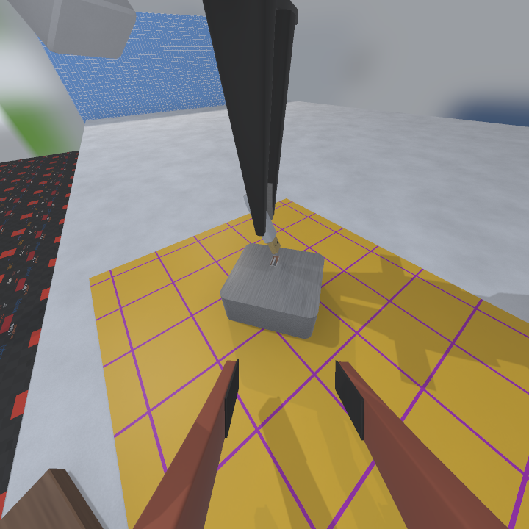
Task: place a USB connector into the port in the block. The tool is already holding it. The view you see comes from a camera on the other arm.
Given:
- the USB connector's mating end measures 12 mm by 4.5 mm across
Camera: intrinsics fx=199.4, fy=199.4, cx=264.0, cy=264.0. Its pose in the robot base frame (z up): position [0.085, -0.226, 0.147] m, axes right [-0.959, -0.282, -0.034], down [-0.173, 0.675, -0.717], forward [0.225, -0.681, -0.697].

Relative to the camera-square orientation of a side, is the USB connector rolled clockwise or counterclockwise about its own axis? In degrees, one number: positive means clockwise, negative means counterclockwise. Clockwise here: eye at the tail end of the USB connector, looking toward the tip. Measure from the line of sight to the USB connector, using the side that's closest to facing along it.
28
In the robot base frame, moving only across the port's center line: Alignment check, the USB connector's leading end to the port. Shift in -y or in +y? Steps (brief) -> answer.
Move right ≈ -1.7 mm, along [-0.97, -0.24, 0.00]
Move away from the camera ≈ -4.0 mm, along [0.24, -0.97, 0.00]
y: -1.7 × -0.24 + -4.0 × -0.97 = 4.3 mm
Final answer: +y
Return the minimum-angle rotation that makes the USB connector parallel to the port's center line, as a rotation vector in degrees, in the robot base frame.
[-7, -26, 0]
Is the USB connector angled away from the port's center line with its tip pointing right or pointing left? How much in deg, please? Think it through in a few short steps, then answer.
Tip at [276, 250]
20 mm back along its center line: [267, 229]
If it were straight, that would be at [277, 230]
The difference has a component of 10.2 px left
At about 1.27 px/mm, that's 10.2 / 1.27 = 8.0 mm
Its tail end leans asin(8.0 / 20) = 24° that way, so its tip points right
Final answer: Right, 24°
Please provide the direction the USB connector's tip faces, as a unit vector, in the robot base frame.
[-0.44, 0.11, -0.89]
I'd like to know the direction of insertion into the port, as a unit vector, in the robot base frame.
[0.00, 0.00, -1.00]
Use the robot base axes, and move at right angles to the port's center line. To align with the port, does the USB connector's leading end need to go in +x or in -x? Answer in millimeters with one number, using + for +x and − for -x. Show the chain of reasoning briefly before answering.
Move right ≈ -1.7 mm, along [-0.97, -0.24, 0.00]
Move away from the camera ≈ -4.0 mm, along [0.24, -0.97, 0.00]
x: -1.7 × -0.97 + -4.0 × 0.24 = 0.7 mm
Final answer: 0.7
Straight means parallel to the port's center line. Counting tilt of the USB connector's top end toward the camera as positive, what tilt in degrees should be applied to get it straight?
13°
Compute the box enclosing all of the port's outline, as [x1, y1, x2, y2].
[270, 255, 279, 266]
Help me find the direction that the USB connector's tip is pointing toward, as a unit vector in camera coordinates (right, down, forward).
[0.42, 0.79, 0.45]
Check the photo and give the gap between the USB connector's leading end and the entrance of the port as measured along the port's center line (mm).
8.3 mm
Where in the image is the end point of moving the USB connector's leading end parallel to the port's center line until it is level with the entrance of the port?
[276, 257]
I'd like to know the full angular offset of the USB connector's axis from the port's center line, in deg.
27°
